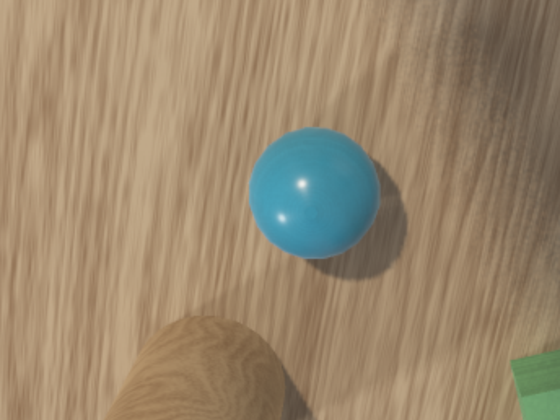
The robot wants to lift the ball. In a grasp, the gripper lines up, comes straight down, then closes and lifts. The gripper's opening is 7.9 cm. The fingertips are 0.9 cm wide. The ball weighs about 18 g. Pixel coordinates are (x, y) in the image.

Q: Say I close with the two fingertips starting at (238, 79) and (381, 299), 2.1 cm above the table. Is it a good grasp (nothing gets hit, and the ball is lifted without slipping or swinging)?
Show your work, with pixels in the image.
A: Way in: clear.
The fingers overlap it by 1.8 cm from their tips.
Width at the pads: 3.8 cm
Once gripped, the pads press on it about 10° from head-on.
Weight: about 18 g
Center of mass: (314, 193), 0.0 cm horizontally from the middle of where it's gripped
The pads can hold that.
Answer: Yes.
